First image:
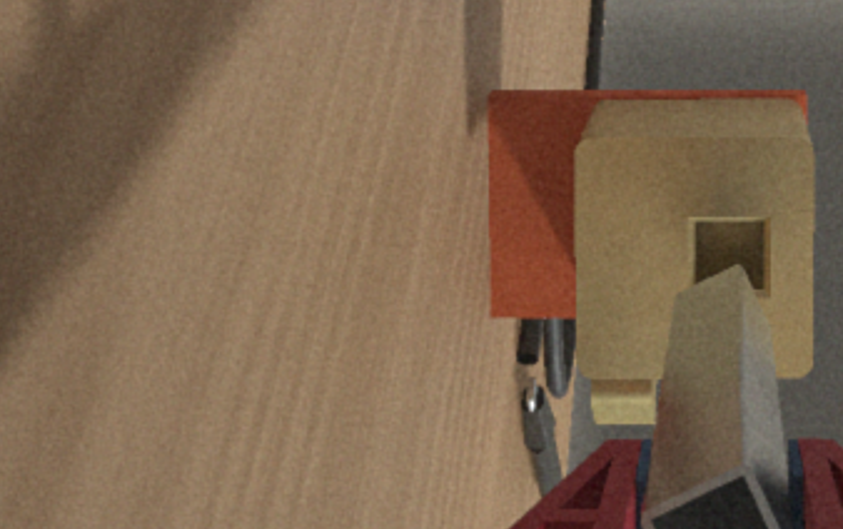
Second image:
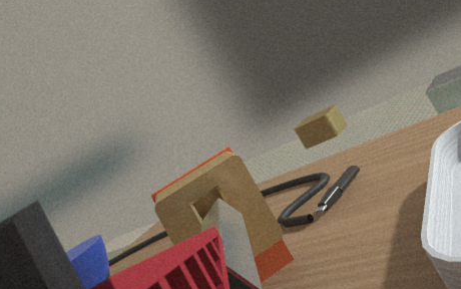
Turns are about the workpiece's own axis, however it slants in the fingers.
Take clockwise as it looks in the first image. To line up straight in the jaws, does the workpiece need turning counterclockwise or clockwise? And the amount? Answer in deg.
Clockwise, 25°
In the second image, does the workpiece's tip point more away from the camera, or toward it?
Away
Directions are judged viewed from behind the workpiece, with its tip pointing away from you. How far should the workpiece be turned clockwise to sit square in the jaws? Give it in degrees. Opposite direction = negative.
25
